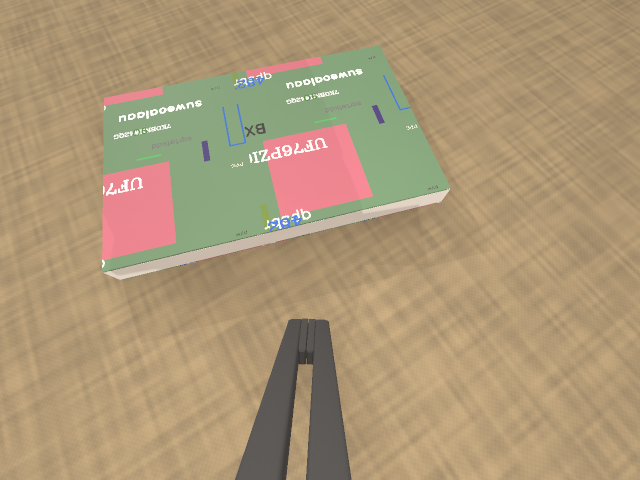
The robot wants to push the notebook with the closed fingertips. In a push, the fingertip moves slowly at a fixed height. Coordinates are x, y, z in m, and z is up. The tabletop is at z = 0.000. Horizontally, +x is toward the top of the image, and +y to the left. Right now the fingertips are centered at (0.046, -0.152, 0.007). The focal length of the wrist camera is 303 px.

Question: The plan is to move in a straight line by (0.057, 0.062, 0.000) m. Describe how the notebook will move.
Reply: It slides, and turns clockwise by about 25° (seen from above).
